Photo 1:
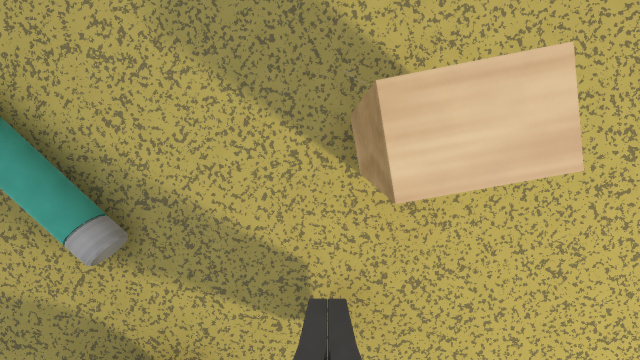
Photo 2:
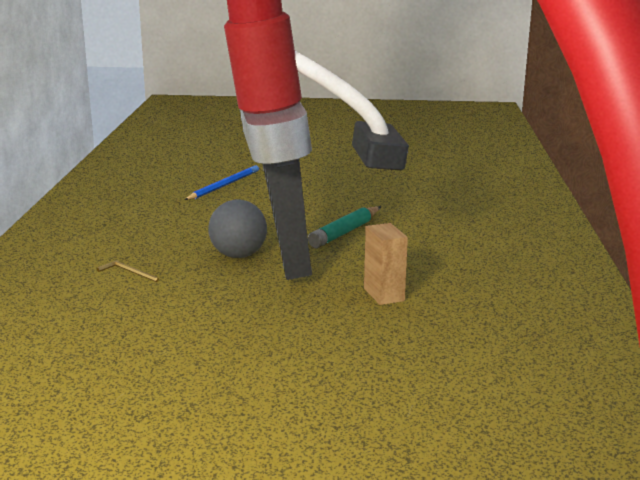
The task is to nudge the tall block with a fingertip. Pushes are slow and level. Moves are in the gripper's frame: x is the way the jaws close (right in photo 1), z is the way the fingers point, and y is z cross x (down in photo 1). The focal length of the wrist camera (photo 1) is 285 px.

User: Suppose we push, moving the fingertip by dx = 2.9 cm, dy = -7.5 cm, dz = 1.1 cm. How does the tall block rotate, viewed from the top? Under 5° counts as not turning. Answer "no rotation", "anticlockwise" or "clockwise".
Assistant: clockwise

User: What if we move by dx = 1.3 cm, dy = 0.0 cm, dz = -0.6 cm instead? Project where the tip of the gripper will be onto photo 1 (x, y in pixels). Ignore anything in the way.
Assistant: [362, 336]
